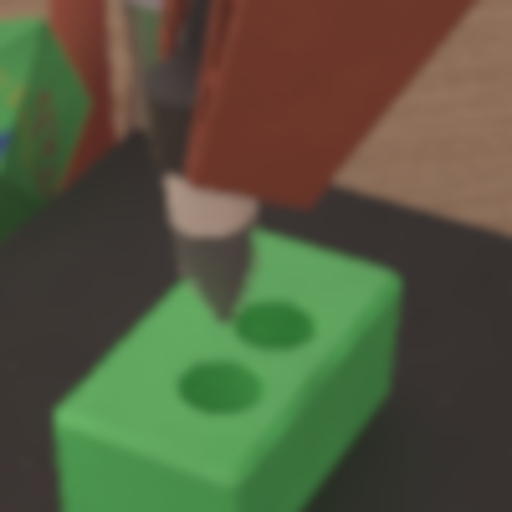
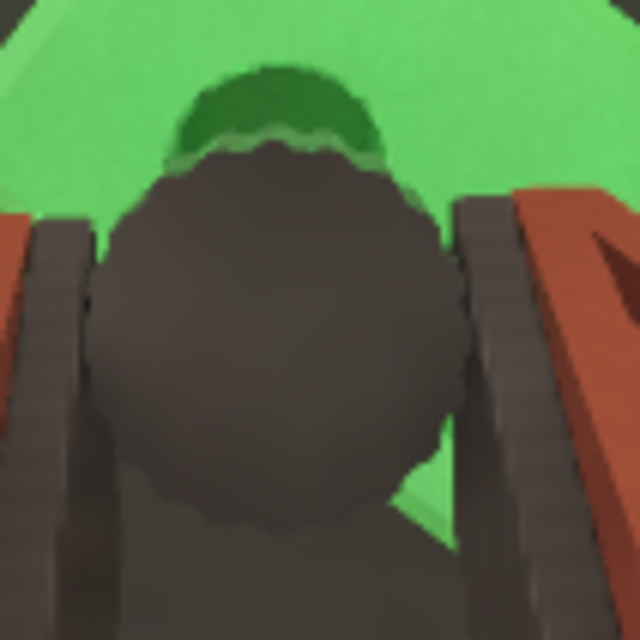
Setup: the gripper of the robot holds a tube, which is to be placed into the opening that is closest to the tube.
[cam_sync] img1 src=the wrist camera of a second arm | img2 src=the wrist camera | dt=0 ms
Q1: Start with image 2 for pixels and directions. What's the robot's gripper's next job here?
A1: Swing the tube's tail end 6° down in the image, pivoting on its tip. Then guide it straight in.

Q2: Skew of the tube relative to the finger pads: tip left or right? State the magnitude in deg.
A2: right, 1°
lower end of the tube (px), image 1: (226, 322)
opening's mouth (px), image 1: (221, 385)
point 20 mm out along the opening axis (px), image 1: (223, 270)
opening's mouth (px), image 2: (279, 177)
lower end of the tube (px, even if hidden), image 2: (284, 227)
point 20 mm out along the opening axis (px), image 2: (285, 254)
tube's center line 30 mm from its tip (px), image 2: (278, 307)
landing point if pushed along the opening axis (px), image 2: (281, 186)
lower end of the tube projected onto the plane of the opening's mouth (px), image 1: (225, 384)

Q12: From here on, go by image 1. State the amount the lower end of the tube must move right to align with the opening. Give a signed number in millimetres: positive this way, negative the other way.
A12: -1

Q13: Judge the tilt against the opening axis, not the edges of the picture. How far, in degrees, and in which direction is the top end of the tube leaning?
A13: 6° to the left
